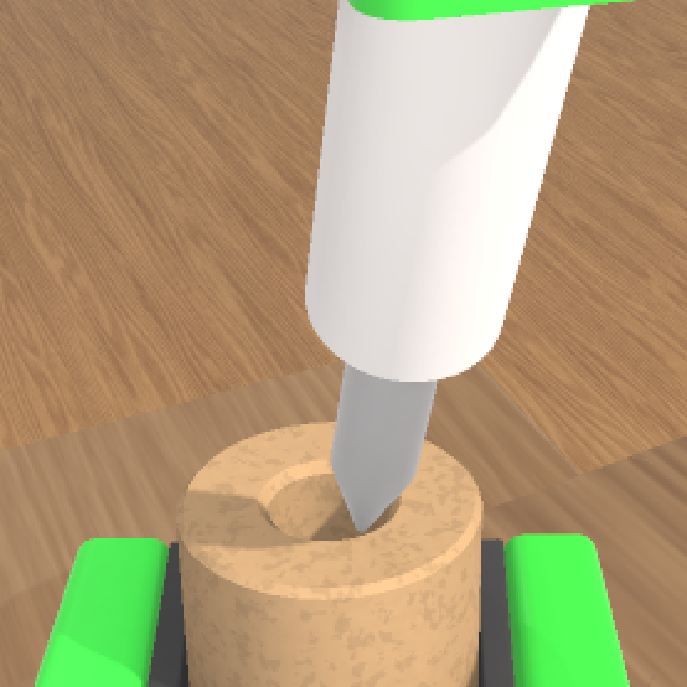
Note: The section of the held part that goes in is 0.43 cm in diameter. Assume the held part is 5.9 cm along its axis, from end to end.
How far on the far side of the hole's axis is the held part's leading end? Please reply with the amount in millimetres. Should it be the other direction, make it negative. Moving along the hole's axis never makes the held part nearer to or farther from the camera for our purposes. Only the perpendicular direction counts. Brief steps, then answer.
Tip at x=361, y=526, hole at x=329, y=498
Gap along the axis ≈ 0.7 mm
Pushed straight in, it lands at x=361, y=536
Its miss has a component of 38.9 px to the near side
Scale that way ≈ 10.98 px/mm
Offset = 38.9 / 10.98 = 3.5 mm
Answer: -3.5
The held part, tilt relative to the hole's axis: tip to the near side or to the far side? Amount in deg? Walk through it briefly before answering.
If it were straight, the held part would be seen about 55° from end-on
It's seen about 31° from end-on
Its tail end leans 55 - 31 = 24° to the near side, so its tip points to the far side
Answer: 24° to the far side
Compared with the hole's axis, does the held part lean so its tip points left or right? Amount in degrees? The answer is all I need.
6° left
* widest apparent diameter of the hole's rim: 122 px
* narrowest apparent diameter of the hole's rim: 69 px
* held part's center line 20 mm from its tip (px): x=407, y=288
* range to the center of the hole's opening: 9.3 cm
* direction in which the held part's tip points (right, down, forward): [-0.13, 0.60, 0.79]
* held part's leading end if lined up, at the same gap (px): x=329, y=488
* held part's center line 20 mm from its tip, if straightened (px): x=354, y=169
